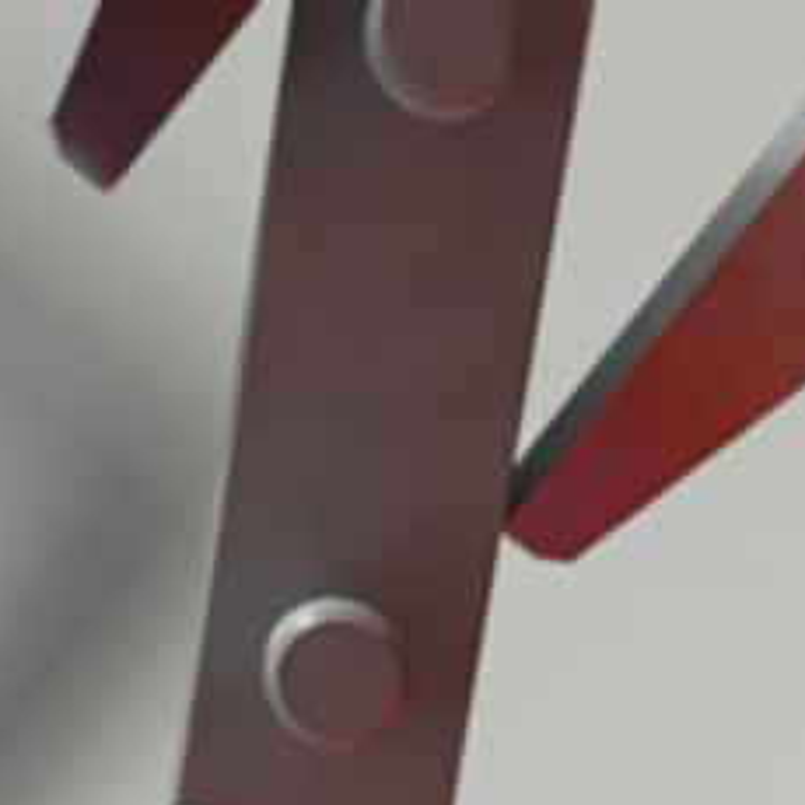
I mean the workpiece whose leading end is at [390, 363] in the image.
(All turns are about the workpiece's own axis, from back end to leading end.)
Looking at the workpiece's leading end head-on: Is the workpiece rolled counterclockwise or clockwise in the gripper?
Counterclockwise
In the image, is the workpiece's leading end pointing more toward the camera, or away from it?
Toward
